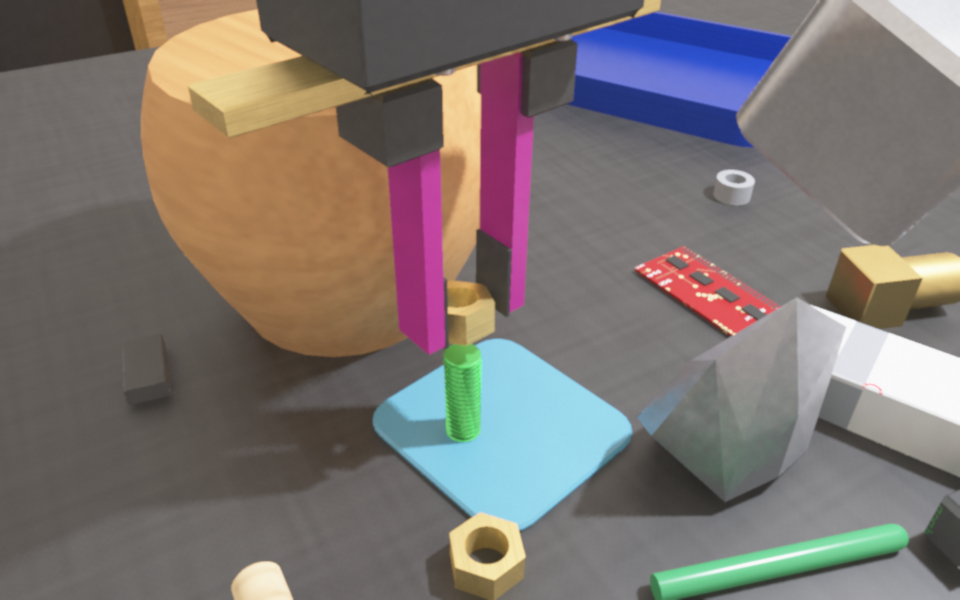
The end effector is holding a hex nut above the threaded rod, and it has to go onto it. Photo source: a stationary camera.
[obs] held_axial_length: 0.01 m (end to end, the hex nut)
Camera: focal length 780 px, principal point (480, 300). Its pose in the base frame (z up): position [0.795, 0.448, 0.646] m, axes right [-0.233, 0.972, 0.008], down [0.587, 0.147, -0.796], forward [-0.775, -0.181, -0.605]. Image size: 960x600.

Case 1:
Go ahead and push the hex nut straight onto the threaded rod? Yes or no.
No. Tilt the hex nut's tail end 8 deg closer to the camera, pivoting on its bottom. Shift the hex nut 1.1 mm right. Then push it straight on.
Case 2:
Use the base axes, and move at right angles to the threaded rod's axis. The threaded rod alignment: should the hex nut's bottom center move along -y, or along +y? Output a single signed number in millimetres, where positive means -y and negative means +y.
-1.1
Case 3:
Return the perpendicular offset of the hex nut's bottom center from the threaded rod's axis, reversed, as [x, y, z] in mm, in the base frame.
[0.1, 1.1, 0.0]
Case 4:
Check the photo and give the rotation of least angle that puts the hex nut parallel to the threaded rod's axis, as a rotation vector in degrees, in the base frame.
[-3, 7, 0]
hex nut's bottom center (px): (458, 327)
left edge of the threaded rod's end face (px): (443, 354)
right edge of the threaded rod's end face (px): (481, 353)
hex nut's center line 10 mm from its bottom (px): (457, 297)
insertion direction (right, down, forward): [-0.01, 0.80, 0.61]
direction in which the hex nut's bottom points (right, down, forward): [0.02, 0.87, 0.49]
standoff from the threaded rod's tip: 10.2 mm
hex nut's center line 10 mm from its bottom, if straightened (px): (458, 300)
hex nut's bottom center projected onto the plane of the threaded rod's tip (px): (459, 352)
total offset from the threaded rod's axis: 1.1 mm
